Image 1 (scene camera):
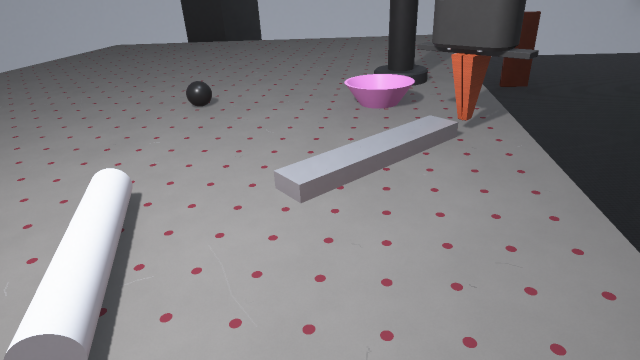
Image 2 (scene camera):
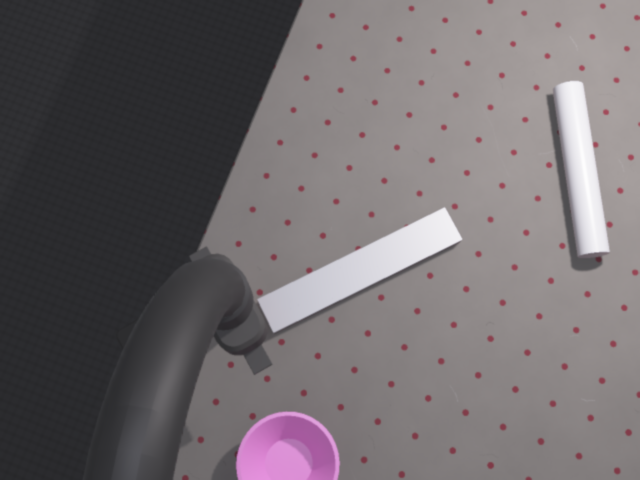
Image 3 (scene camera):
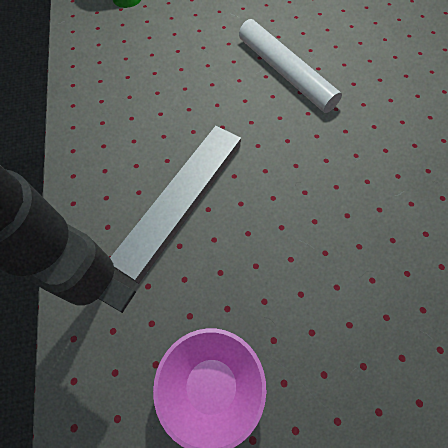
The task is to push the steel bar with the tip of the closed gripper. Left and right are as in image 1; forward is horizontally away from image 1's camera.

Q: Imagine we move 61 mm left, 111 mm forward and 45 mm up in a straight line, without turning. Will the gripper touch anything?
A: No
